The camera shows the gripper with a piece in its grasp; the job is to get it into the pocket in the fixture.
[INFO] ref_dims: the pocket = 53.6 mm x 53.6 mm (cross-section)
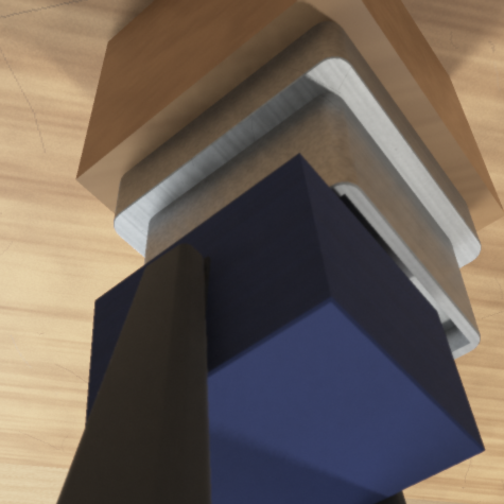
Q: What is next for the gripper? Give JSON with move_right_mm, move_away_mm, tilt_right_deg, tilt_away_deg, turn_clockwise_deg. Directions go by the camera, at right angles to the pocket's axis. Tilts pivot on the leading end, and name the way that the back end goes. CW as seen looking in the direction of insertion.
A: {"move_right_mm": 8.6, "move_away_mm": 13.4, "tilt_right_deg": -3, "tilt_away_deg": -1, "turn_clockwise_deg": 0}
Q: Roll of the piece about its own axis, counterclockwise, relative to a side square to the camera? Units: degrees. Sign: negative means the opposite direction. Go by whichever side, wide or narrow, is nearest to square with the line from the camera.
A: 31
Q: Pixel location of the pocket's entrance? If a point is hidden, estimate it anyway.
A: (313, 332)
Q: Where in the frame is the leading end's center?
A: (272, 304)
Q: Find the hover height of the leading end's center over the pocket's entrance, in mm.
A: 4.1
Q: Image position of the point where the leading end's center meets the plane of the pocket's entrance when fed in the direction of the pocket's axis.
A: (271, 292)
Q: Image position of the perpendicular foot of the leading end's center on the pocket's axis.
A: (314, 345)
